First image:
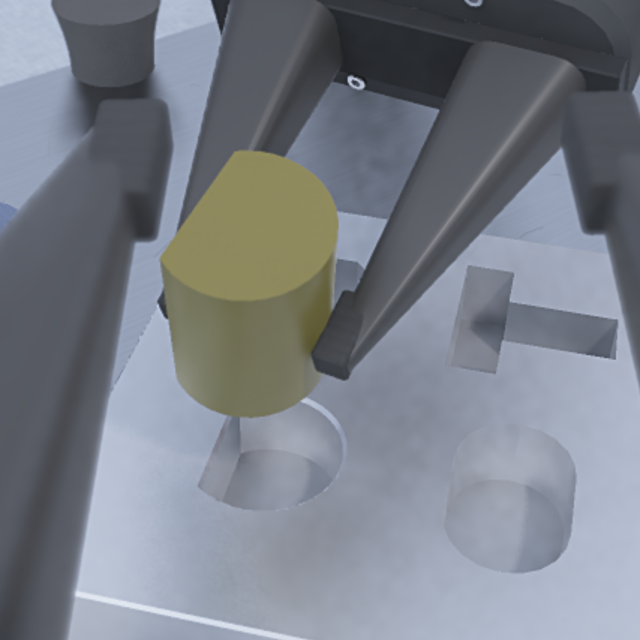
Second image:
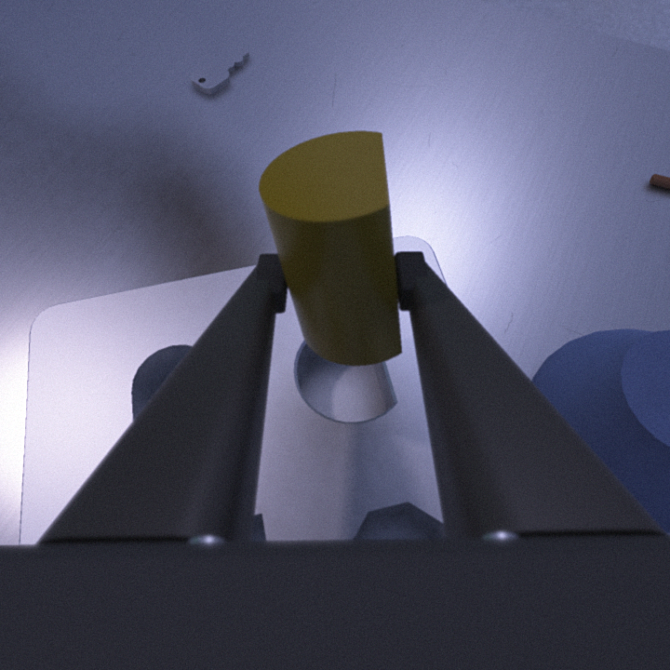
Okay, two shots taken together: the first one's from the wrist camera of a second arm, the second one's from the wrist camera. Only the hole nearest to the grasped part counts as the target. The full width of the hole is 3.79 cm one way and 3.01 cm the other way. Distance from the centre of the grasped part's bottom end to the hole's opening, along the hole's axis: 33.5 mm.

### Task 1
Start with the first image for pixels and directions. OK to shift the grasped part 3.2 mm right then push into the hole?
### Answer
No. Tilt the grasped part's rear end 17° farther from the camera, pivoting on its lower end. Roll it 12° counterclockwise, as seen from its rear end. Then make that move, and slide it straight in.
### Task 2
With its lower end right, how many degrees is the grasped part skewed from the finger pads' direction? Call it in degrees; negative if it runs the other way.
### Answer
-8
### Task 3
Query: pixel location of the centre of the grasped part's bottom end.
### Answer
[249, 346]
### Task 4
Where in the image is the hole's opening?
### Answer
[265, 447]
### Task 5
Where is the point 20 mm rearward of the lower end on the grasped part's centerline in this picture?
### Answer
[247, 297]
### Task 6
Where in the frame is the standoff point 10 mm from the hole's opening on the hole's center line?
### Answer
[265, 418]
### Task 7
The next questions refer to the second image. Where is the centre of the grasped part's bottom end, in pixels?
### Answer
[362, 316]
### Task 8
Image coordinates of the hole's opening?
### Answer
[351, 368]
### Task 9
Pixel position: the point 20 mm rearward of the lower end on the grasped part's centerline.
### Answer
[353, 263]
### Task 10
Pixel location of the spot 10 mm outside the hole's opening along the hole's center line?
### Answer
[351, 356]
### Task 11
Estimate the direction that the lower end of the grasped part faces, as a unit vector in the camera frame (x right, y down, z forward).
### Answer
[0.15, 0.66, 0.74]
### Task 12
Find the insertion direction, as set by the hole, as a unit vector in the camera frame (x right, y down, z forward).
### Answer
[0.01, 0.45, 0.89]
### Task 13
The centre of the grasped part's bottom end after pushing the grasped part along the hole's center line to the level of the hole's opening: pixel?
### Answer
[358, 363]
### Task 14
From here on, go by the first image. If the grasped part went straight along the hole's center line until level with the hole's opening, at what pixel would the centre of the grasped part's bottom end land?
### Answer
[252, 448]
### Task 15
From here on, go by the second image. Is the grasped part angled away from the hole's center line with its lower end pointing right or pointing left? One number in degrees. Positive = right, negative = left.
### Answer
9
